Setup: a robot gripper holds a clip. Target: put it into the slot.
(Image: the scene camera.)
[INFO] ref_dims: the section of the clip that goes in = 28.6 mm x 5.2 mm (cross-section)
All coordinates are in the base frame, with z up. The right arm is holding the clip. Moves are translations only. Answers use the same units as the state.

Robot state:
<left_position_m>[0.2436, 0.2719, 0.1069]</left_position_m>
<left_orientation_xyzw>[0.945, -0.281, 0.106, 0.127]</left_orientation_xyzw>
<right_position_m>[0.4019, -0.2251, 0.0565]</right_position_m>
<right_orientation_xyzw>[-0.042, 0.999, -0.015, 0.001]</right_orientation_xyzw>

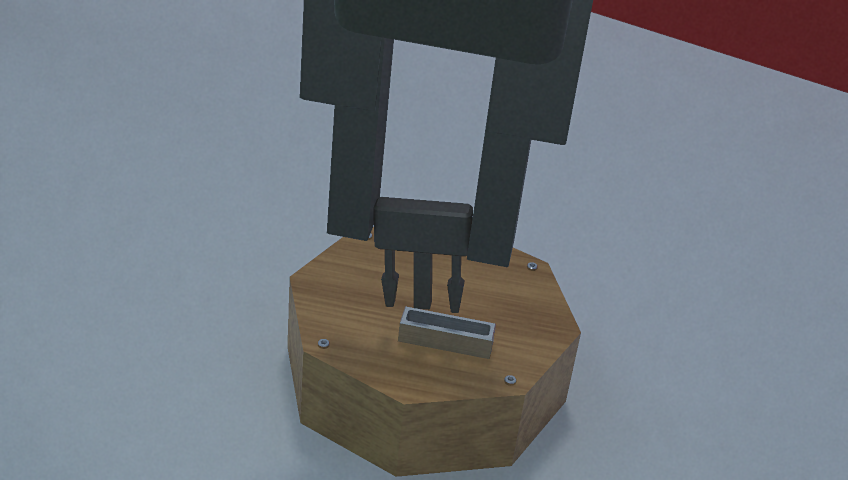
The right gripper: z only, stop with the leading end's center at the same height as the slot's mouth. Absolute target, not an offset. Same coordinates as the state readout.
[0.4019, -0.2251, 0.0510]
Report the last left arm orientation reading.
[0.945, -0.281, 0.106, 0.127]
